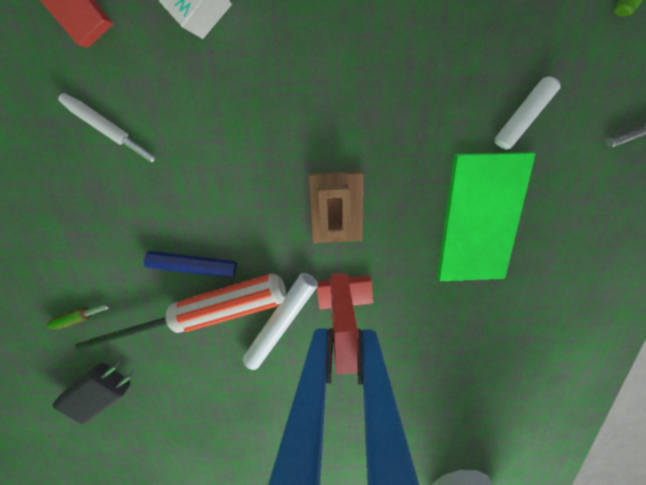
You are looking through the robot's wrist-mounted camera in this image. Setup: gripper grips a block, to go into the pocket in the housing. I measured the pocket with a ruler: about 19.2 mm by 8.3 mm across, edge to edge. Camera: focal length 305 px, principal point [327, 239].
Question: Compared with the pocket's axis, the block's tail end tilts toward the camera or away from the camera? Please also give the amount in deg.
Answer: 0 deg
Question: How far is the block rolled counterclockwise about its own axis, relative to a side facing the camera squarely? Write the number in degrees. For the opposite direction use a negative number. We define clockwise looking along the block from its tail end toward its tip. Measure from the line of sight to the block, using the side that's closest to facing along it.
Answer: -5
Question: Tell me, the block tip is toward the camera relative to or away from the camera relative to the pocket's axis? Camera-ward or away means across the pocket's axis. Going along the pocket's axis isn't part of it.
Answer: away
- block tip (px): [339, 291]
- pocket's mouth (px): [334, 214]
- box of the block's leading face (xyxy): [330, 273, 347, 309]
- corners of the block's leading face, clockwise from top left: [330, 274], [347, 273], [347, 308], [331, 309]
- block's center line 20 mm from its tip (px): [342, 320]
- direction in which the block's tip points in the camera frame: [-0.03, -0.40, 0.91]
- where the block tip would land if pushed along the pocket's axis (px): [333, 246]
